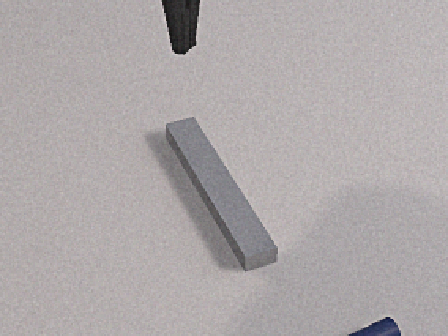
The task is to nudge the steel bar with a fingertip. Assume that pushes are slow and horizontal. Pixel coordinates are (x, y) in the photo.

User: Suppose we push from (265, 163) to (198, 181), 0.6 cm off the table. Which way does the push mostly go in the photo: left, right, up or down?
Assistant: left

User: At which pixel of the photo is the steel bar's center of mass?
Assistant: (217, 188)

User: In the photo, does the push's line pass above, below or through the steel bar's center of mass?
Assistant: Above it

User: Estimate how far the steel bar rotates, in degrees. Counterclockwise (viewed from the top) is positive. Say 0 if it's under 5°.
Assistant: 21
